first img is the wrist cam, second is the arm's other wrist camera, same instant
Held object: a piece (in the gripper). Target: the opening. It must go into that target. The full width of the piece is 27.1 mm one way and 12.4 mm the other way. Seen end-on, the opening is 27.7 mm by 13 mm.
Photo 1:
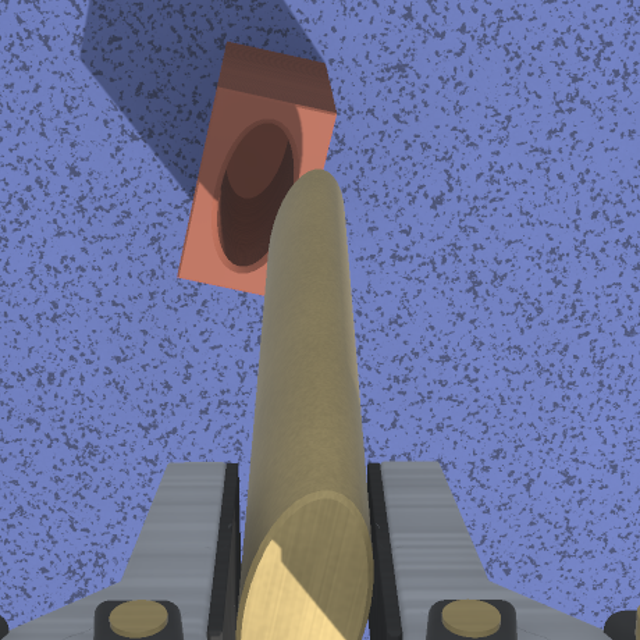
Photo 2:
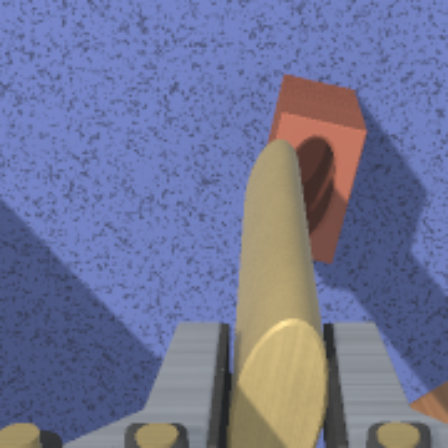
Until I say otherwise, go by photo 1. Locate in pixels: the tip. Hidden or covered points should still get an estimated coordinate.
(306, 242)

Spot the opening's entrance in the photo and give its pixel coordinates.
(255, 197)

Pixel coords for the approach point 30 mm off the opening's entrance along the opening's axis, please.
(252, 248)

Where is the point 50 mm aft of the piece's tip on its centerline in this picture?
(305, 366)

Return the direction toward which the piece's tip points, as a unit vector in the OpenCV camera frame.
[0.03, -0.35, 0.94]

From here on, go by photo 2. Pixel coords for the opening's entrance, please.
(307, 190)

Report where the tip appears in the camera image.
(271, 193)

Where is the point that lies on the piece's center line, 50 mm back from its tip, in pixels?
(273, 266)

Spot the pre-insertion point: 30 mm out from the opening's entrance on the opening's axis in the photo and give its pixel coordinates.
(309, 231)

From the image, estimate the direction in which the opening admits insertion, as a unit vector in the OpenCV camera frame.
[0.04, -0.29, 0.96]

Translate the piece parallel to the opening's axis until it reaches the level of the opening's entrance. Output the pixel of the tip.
(272, 175)

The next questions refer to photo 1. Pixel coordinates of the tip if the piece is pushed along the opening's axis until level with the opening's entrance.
(303, 218)

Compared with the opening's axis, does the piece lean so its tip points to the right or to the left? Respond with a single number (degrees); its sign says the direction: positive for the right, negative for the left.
2

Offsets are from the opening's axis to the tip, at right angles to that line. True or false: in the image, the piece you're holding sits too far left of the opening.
False

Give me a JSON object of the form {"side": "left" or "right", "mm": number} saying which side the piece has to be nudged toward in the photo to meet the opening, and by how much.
{"side": "left", "mm": 9}

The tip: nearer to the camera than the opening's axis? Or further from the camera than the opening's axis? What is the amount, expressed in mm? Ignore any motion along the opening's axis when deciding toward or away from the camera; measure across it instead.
further, 4 mm

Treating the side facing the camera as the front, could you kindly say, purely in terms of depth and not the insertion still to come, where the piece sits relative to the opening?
Behind it

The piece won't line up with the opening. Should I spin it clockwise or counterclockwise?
Spin it 2° clockwise.

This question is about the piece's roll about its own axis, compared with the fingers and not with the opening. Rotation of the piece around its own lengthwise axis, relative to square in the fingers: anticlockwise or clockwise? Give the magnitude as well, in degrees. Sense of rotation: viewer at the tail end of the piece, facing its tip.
clockwise, 12 deg

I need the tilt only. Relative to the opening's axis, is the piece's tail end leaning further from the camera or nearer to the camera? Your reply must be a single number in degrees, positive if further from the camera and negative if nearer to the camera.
2

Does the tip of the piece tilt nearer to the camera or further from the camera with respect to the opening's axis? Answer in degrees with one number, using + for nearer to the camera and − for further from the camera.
2

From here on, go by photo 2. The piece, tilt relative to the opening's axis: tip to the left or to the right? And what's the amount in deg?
left, 2 deg

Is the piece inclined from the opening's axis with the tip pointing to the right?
no

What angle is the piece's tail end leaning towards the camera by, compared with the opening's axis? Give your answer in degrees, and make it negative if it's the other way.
2

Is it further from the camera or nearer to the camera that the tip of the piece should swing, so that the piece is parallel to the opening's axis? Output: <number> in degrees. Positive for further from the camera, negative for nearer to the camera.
-2
